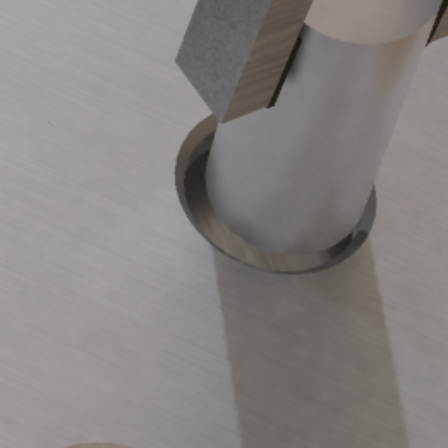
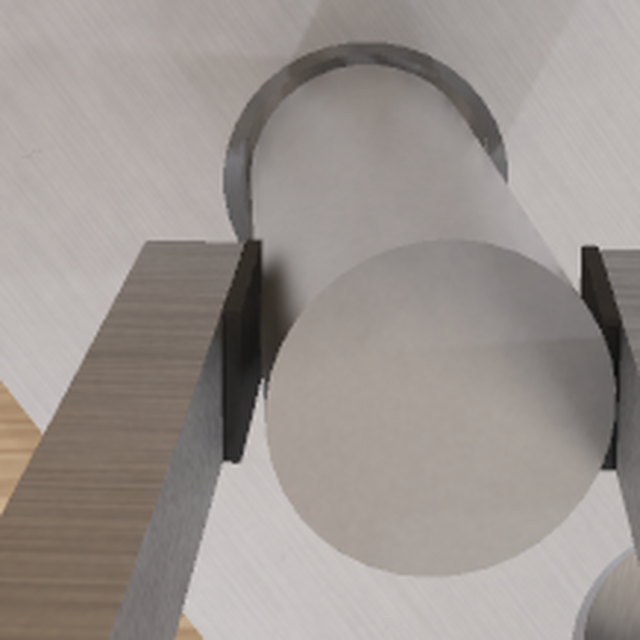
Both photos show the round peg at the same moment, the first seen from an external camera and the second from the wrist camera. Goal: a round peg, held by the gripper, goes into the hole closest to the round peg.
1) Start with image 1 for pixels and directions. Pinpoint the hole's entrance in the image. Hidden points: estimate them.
(276, 187)

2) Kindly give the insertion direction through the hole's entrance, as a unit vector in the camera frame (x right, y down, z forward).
[-0.21, 0.47, 0.86]

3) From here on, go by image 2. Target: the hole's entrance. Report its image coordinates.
(366, 181)

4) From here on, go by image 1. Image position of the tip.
(286, 183)

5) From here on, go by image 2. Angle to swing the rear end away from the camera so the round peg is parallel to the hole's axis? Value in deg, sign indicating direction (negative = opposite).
1

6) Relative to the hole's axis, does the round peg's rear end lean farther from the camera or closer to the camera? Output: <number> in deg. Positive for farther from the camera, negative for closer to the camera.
-1

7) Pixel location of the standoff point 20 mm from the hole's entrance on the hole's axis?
(366, 239)

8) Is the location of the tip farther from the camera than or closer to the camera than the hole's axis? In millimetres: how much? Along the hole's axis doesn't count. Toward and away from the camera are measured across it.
Closer, 1.6 mm

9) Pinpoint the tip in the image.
(365, 176)

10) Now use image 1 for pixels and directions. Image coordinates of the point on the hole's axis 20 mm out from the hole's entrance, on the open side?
(304, 117)

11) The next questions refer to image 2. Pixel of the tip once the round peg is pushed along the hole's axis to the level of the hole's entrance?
(365, 168)

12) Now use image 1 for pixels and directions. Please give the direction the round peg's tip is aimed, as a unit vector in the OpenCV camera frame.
[-0.15, 0.41, 0.90]

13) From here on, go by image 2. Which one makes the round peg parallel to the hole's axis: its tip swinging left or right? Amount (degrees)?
Right, 5°

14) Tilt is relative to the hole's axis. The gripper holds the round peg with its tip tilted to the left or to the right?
The tip is tilted to the left.

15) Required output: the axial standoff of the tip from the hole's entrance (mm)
3.1 mm

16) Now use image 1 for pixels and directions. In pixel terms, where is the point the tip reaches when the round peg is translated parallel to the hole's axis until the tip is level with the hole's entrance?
(281, 194)

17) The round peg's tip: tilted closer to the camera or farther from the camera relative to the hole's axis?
Farther

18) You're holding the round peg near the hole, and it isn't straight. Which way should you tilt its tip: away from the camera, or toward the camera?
toward
